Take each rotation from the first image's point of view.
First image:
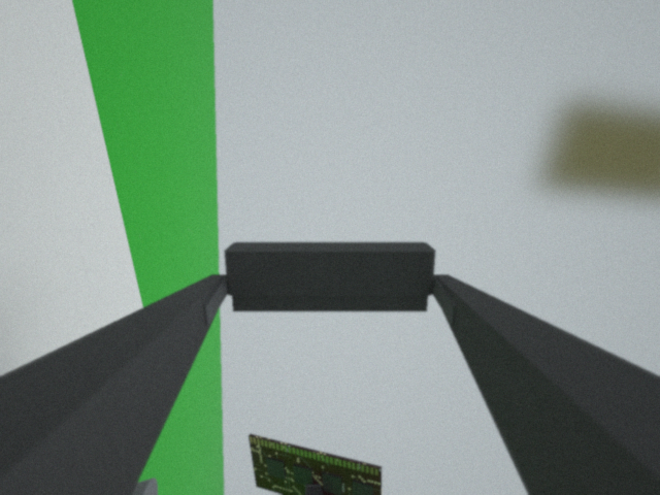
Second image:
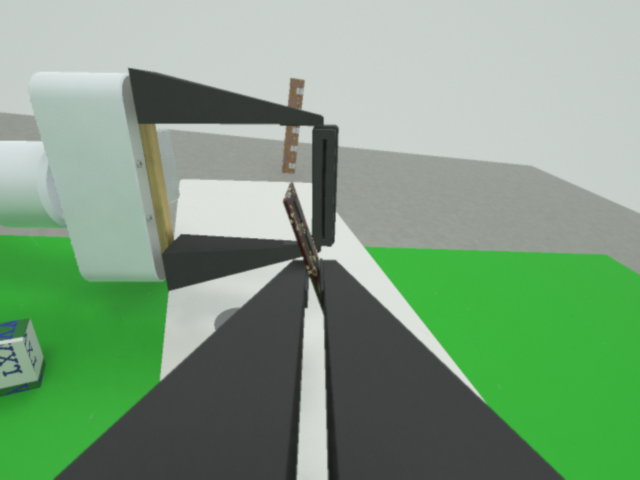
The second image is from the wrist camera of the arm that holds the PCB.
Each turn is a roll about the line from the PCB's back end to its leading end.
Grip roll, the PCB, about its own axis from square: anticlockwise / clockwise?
clockwise

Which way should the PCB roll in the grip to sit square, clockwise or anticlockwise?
anticlockwise
